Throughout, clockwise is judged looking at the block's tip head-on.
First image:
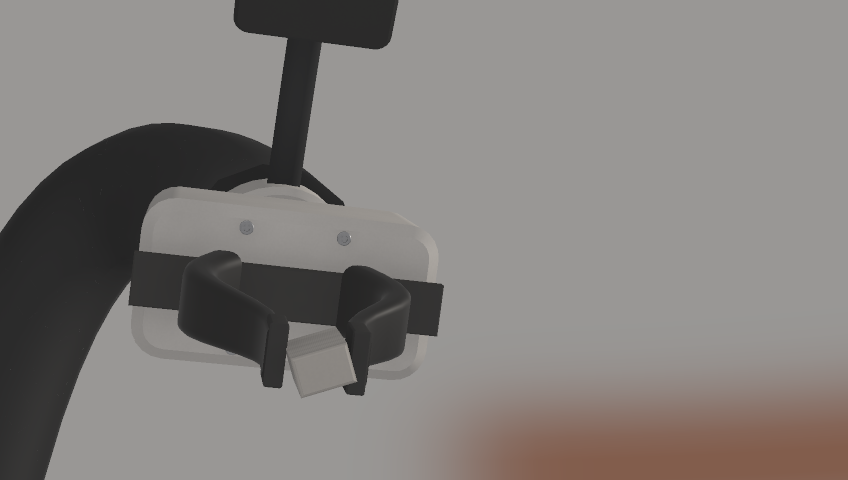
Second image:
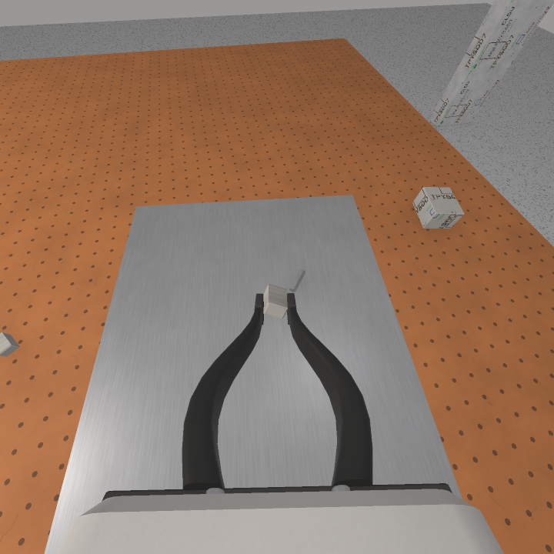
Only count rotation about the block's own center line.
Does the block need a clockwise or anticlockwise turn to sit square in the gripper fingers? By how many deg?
clockwise, 22.0°

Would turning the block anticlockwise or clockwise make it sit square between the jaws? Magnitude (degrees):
clockwise, 22.0°

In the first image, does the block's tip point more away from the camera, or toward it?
toward

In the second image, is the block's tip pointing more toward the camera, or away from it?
away
